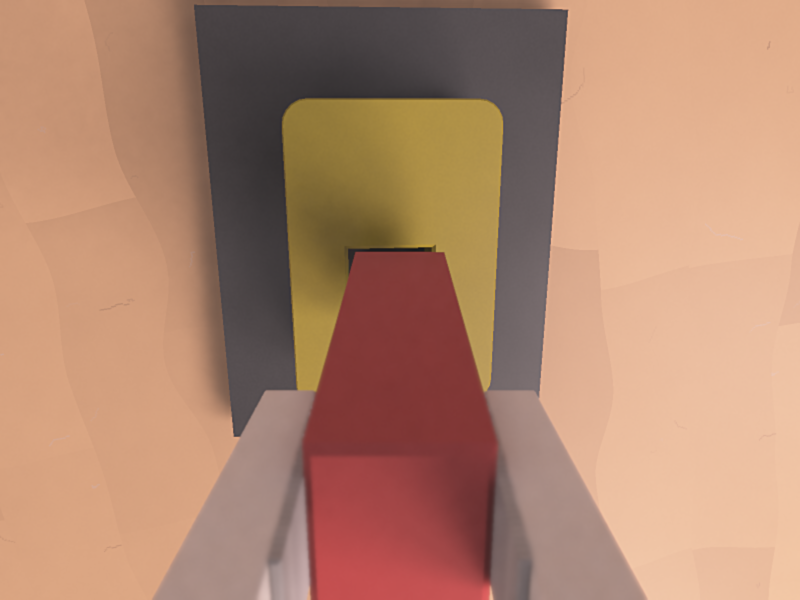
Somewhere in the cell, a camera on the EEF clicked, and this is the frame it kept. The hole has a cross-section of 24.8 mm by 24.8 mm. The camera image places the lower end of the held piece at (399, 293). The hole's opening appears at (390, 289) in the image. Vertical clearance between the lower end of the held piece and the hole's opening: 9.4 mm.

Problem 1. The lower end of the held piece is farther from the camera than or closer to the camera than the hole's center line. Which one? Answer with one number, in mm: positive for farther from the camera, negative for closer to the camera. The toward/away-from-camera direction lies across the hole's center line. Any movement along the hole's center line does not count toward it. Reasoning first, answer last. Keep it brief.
Tip at (399, 293), hole at (390, 289)
Gap along the axis ≈ 9.4 mm
Pushed straight in, it lands at (397, 283)
Its miss has a component of 3.3 px closer to the camera
Scale that way ≈ 3.2 px/mm
Offset = 3.3 / 3.2 = 1.0 mm
Final answer: -1.0
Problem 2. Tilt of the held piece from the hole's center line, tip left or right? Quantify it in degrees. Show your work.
Tip at (399, 293)
50 mm back along its center line: (399, 365)
If it were straight, that would be at (421, 363)
The difference has a component of 21.2 px left
At about 4.81 px/mm, that's 21.2 / 4.81 = 4.4 mm
Its tail end leans asin(4.4 / 50) = 5° that way, so its tip points right
Final answer: 5° right
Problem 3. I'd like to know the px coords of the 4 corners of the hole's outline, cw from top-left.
(348, 249), (432, 247), (431, 326), (350, 329)
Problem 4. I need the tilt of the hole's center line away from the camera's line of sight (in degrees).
17
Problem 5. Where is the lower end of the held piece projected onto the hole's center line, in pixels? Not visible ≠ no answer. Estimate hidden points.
(393, 298)
